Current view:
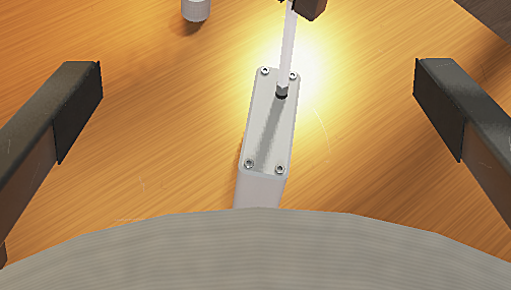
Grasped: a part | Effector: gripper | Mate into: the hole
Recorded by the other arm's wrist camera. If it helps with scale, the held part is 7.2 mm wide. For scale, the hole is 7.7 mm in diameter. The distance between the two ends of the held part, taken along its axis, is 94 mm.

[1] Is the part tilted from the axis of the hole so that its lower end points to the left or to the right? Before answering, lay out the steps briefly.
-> Lower end at (281, 91)
50 mm back along its center line: (288, 39)
If it were straight, that would be at (294, 38)
The difference has a component of 5.2 px to the left
At about 1.9 px/mm, that's 5.2 / 1.9 = 2.7 mm
Its rear end leans asin(2.7 / 50) = 3° that way, so its lower end points to the right
Answer: right

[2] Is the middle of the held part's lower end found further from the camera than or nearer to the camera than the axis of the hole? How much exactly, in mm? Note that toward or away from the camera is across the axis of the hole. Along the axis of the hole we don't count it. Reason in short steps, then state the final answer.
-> Lower end at (281, 91), hole at (281, 94)
Gap along the axis ≈ 2.5 mm
Pushed straight in, it lands at (281, 94)
Its miss has a component of 0.1 px further from the camera
Scale that way ≈ 1.37 px/mm
Offset = 0.1 / 1.37 = 0.1 mm
Answer: further, 0.1 mm

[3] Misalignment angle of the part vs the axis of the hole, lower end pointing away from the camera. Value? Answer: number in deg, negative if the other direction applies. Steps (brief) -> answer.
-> Lower end at (281, 91)
50 mm back along its center line: (288, 39)
If it were straight, that would be at (294, 38)
The difference has a component of 2.6 px nearer to the camera
At about 1.44 px/mm, that's 2.6 / 1.44 = 1.8 mm
Its rear end leans asin(1.8 / 50) = 2° that way, so its lower end points further from the camera
Answer: 2

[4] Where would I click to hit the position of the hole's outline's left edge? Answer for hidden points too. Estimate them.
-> (275, 92)

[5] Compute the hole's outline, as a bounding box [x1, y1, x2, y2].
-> [275, 88, 287, 99]

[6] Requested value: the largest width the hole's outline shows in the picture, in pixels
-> 13 px

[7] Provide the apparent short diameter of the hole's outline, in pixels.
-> 10 px

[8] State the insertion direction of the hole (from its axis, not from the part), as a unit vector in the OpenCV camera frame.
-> [-0.08, 0.63, 0.77]

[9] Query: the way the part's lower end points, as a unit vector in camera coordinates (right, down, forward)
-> [-0.02, 0.62, 0.79]
